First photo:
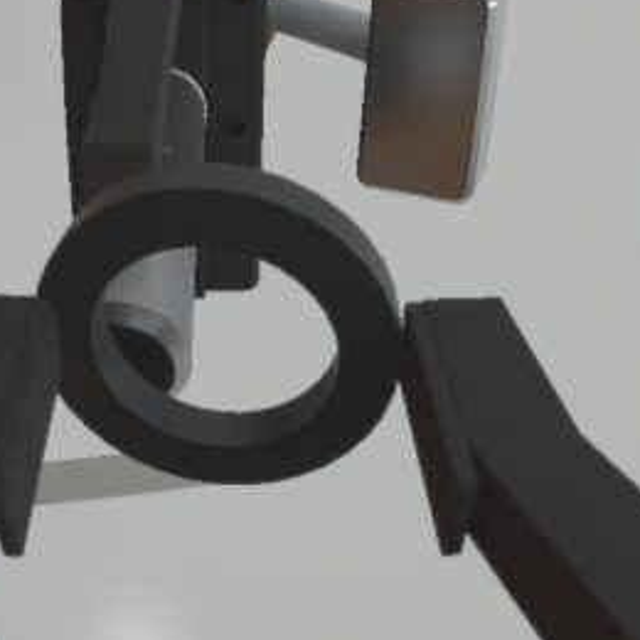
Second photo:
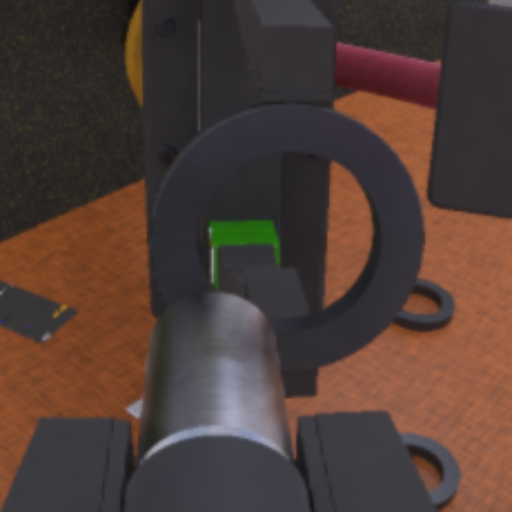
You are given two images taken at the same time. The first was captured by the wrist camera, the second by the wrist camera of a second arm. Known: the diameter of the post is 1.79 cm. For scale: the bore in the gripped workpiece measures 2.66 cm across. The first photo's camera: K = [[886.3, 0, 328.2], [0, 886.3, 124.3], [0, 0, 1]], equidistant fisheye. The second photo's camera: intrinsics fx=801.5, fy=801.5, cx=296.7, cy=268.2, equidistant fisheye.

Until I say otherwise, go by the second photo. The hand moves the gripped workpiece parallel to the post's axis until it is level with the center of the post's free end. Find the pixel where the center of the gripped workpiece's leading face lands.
(293, 260)

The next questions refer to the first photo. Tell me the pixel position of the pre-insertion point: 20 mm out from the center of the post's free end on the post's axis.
(105, 485)

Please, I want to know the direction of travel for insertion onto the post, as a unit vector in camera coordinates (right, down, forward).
[-0.11, -0.38, 0.92]

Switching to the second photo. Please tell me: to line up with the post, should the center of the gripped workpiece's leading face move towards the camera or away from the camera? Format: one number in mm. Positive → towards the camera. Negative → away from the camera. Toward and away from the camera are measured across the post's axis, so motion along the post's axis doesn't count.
-11

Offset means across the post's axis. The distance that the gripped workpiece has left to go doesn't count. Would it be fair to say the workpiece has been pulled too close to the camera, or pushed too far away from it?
pulled

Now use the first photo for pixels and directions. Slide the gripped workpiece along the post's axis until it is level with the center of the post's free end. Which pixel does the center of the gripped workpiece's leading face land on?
(220, 295)

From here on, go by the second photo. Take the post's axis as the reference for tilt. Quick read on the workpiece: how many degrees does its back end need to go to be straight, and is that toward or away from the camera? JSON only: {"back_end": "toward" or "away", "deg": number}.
{"back_end": "toward", "deg": 9}

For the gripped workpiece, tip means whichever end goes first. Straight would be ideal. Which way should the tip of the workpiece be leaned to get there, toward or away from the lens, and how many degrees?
Away from the lens, 9°

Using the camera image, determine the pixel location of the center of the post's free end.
(212, 341)

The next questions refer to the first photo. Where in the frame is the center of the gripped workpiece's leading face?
(220, 322)

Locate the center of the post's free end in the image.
(119, 370)

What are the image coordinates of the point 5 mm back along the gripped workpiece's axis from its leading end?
(213, 349)

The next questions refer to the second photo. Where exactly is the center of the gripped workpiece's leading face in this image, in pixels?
(289, 244)

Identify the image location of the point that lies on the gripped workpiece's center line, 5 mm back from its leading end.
(286, 235)

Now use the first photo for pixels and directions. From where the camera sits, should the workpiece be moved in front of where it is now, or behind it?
behind

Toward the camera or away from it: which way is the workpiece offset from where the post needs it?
Toward

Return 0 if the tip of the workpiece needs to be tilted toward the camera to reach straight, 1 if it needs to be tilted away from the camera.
1

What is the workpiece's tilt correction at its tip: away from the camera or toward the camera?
The tip needs 2° away from the camera.
